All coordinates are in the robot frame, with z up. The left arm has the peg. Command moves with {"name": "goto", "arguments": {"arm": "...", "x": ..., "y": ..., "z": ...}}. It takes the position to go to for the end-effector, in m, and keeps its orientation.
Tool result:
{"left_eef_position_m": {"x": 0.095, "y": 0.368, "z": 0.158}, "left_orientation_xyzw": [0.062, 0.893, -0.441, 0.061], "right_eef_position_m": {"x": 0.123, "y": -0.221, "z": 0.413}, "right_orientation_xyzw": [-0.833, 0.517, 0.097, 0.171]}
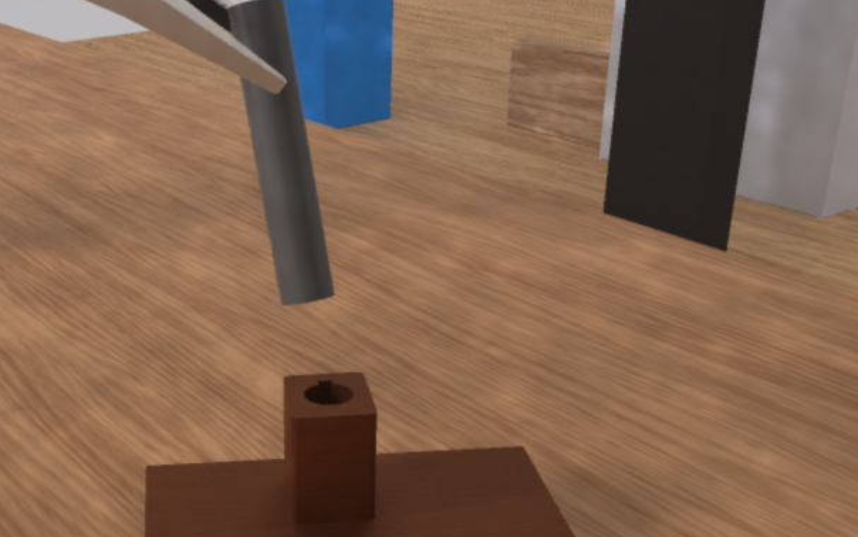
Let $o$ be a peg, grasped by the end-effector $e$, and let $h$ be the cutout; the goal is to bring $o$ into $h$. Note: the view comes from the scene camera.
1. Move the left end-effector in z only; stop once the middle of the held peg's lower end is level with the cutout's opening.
{"name": "goto", "arguments": {"arm": "left", "x": 0.095, "y": 0.368, "z": 0.115}}
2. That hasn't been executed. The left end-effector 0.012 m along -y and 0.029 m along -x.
{"name": "goto", "arguments": {"arm": "left", "x": 0.066, "y": 0.356, "z": 0.158}}
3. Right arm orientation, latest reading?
[-0.833, 0.517, 0.097, 0.171]
